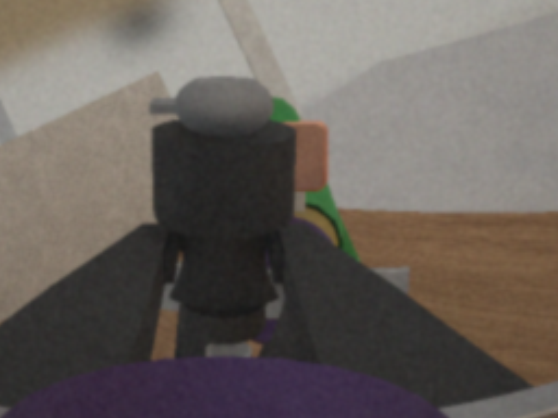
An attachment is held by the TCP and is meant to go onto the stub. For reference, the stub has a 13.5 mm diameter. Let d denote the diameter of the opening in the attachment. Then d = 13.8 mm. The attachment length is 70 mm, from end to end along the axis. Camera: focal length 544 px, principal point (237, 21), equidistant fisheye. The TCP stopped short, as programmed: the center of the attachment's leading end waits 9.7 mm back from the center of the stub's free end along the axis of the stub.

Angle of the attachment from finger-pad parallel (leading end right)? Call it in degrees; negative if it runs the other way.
0

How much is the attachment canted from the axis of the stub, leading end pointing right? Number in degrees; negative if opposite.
0

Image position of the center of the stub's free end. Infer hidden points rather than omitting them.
(228, 348)

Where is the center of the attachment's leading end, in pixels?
(223, 323)

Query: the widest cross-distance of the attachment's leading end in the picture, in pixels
84 px

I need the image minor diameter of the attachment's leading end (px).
43 px

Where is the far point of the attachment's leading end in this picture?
(224, 303)

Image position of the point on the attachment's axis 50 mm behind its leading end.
(223, 156)

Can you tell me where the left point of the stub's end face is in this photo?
(208, 348)

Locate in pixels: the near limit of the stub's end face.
(228, 359)

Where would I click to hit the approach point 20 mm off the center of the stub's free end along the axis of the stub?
(228, 291)

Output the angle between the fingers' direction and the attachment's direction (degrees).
90°

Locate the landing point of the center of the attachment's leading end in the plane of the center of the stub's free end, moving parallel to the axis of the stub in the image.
(223, 350)

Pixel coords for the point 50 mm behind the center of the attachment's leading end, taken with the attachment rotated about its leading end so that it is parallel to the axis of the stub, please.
(223, 156)
